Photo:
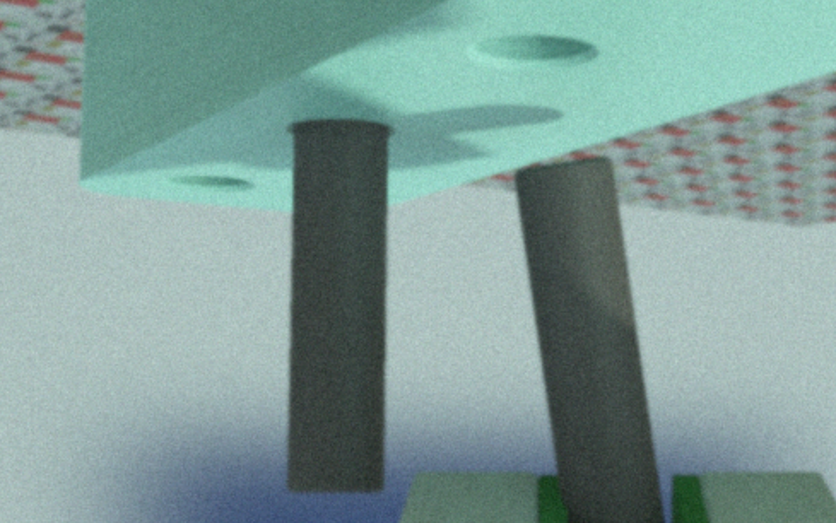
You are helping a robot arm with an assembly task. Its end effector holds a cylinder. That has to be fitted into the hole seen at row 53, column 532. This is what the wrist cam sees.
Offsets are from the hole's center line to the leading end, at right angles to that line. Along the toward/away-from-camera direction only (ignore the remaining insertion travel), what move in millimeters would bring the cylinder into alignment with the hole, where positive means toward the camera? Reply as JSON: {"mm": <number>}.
{"mm": 16}

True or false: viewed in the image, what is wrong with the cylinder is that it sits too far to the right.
True

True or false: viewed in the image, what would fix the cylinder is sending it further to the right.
False

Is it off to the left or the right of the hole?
right

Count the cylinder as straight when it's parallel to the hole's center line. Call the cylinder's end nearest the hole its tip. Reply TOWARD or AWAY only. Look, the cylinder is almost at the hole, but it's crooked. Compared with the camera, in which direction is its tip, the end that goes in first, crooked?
TOWARD

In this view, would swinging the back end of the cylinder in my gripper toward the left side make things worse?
No

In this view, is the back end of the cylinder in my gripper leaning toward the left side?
No
